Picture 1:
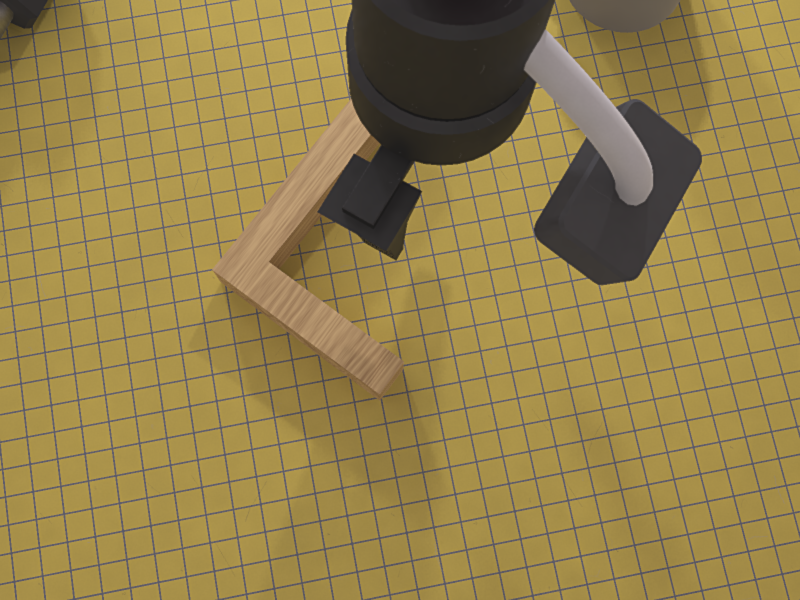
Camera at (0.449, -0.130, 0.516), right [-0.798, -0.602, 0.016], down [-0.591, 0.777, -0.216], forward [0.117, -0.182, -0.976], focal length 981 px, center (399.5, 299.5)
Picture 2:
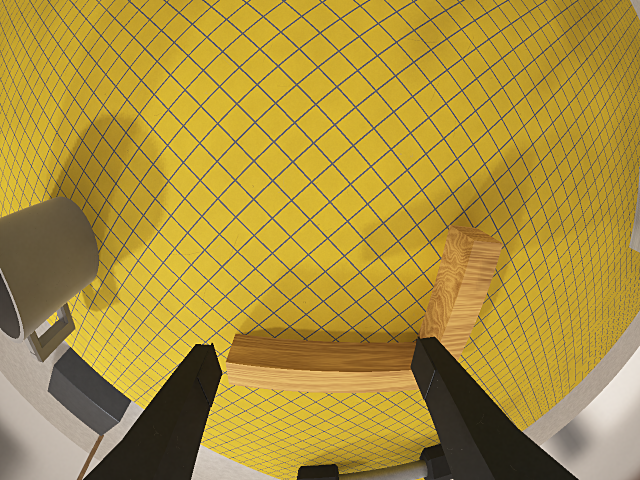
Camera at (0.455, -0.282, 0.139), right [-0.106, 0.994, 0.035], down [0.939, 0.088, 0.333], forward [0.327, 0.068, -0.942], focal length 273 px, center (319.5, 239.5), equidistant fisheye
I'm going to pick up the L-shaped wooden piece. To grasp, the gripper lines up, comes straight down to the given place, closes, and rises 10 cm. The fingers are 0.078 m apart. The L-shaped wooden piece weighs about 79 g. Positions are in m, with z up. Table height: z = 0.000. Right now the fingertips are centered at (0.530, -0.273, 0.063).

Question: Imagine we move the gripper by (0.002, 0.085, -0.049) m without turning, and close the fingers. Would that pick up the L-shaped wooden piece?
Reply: Yes

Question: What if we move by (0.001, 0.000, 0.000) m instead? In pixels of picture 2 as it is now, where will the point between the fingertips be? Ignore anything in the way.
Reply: (315, 363)

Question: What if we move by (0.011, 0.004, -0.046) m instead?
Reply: (319, 316)
